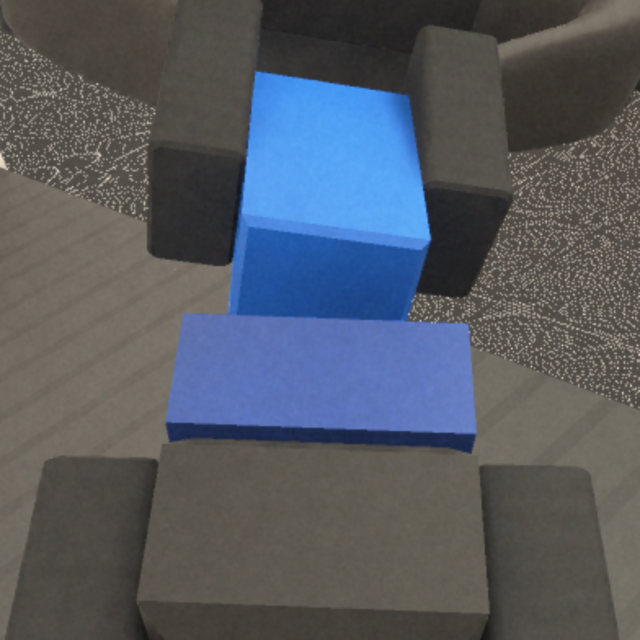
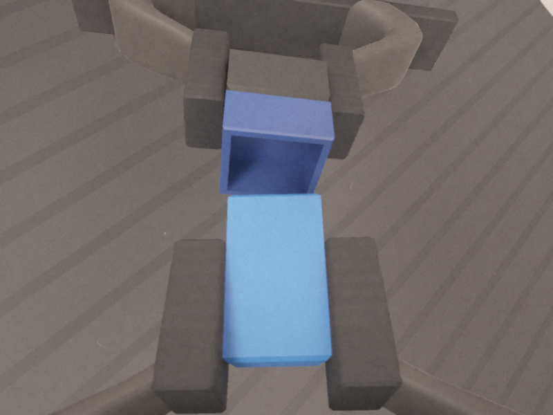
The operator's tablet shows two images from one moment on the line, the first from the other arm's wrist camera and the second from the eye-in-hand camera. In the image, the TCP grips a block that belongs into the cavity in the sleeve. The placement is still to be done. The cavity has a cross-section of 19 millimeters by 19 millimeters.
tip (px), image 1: (321, 306)
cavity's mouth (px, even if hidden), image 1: (323, 399)
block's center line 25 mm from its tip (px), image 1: (320, 169)
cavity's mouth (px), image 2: (272, 169)
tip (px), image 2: (274, 211)
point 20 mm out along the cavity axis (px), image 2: (271, 249)
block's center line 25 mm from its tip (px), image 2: (276, 337)
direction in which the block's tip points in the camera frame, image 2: [-0.02, -0.91, 0.41]
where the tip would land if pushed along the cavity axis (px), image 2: (274, 169)
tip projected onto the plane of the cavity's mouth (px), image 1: (317, 399)
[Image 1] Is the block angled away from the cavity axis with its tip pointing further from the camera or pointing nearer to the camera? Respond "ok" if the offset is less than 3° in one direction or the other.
nearer
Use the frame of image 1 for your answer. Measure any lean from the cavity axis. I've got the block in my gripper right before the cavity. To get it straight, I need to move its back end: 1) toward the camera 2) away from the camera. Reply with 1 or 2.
1
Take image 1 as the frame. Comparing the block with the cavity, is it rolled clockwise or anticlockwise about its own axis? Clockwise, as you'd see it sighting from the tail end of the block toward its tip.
anticlockwise
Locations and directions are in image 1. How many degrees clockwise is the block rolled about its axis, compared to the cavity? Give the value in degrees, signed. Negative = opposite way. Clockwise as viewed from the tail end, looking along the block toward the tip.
-8
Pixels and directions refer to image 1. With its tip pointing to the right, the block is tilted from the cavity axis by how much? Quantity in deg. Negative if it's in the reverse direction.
+2
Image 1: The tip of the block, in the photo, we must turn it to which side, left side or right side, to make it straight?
left
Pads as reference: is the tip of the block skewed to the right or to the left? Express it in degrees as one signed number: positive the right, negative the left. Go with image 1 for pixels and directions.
0
